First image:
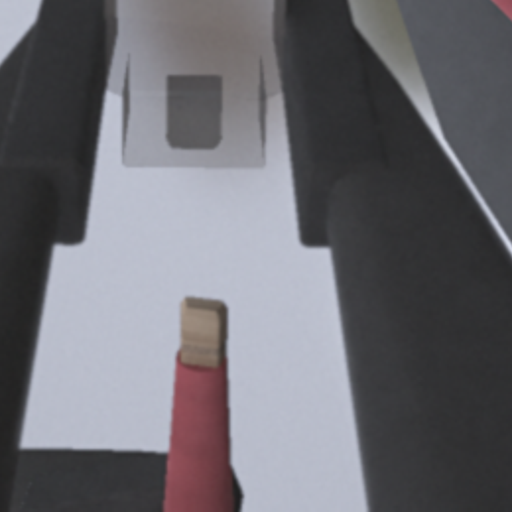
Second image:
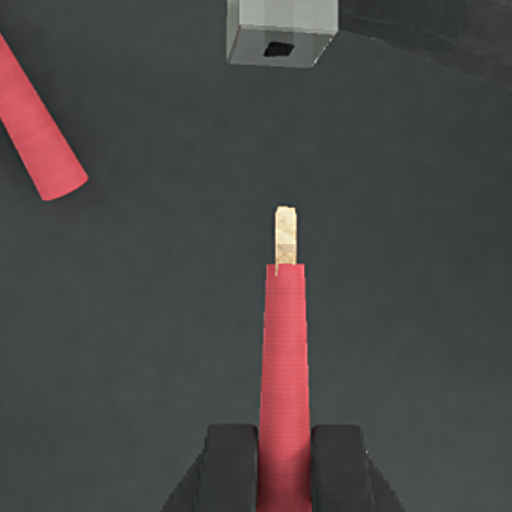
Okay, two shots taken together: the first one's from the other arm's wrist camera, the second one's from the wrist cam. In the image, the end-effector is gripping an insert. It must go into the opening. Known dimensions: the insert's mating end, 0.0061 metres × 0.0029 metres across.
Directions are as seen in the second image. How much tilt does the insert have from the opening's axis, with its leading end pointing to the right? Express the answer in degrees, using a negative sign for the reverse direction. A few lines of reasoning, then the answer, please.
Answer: Leading end at (285, 209)
30 mm back along its center line: (284, 418)
If it were straight, that would be at (284, 418)
The difference has a component of 0.3 px to the right
At about 6.9 px/mm, that's 0.3 / 6.9 = 0.0 mm
Its tail end leans asin(0.0 / 30) = 0° that way
Answer: 0

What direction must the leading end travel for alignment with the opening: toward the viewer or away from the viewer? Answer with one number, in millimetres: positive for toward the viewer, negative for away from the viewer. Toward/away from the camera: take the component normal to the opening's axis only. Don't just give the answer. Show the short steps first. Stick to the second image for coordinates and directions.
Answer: The second image: leading end at (285, 209), opening at (278, 49)
The first image: leading end at (203, 303), opening at (193, 141)
Let g be the gap along the axis, d the offset away from the second image's camera, and s the offset to the right in the second image
s ≈ 1.1 mm
In the second image it looks 21.2 mm out along the axis: 0.96 g + 0.29 d = 21.2
In the first image it looks 1.4 mm across the axis (right is positive): 0.99 d - 0.17 s = 1.4
Solving: g = 21.6 mm, d = 1.6 mm
Answer: 1.6

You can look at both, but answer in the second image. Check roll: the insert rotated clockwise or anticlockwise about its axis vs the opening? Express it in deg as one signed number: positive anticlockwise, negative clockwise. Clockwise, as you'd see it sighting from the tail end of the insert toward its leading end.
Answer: 10

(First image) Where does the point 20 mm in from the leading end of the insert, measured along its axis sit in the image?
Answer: (200, 435)

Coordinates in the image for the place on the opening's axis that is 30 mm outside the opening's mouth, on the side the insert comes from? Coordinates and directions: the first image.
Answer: (190, 352)

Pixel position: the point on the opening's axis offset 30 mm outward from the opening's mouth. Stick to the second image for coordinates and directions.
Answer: (277, 267)

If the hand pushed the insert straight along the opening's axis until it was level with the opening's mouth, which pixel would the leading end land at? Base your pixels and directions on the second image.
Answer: (286, 53)

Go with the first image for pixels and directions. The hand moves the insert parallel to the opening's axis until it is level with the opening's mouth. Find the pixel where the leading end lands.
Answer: (205, 147)

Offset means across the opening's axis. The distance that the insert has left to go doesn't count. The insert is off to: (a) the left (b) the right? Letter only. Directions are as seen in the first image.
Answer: b

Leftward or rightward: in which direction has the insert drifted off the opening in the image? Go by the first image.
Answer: Rightward
